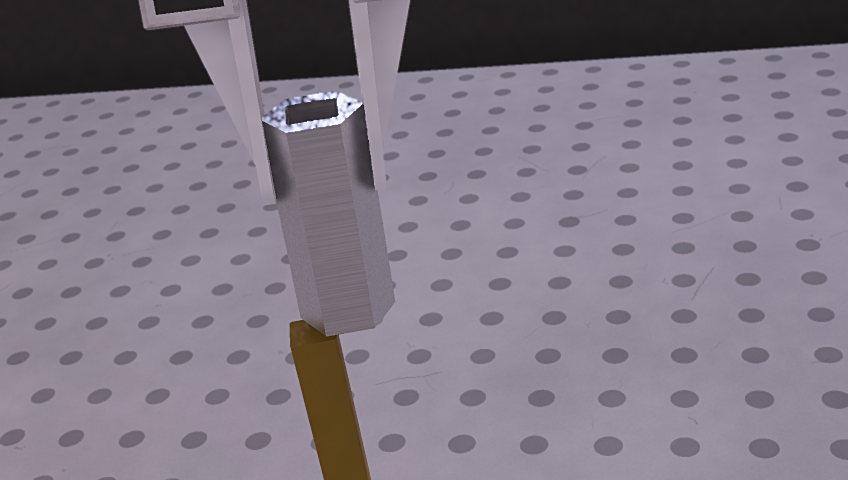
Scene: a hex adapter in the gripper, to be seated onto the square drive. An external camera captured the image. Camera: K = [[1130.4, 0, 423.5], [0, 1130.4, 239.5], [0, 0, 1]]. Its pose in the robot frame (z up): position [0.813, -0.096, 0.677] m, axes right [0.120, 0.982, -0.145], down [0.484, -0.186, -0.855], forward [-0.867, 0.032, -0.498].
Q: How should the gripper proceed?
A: Shift the hex adapter 8.0 mm to the left and 1.1 mm nearer to the camera. Then push it straight on.
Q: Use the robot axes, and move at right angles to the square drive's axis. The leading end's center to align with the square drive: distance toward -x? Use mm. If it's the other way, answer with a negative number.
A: -1.7
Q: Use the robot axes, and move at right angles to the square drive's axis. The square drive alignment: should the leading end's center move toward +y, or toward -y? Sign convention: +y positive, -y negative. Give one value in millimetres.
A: -7.9
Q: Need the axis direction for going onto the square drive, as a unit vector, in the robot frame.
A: [0.00, 0.00, -1.00]
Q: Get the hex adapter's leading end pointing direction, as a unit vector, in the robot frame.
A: [0.03, -0.03, -1.00]
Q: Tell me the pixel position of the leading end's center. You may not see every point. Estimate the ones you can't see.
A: (348, 311)
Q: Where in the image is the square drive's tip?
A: (312, 330)
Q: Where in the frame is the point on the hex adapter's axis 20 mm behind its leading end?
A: (332, 225)
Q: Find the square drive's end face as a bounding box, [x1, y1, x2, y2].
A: [289, 313, 336, 348]
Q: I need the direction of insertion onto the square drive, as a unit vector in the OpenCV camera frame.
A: [0.15, 0.85, 0.50]
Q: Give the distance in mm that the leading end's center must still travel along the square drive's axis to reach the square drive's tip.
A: 1.9 mm
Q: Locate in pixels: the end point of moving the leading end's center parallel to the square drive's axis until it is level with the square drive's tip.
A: (350, 318)
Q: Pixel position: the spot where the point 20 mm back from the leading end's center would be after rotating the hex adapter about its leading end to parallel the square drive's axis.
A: (330, 227)
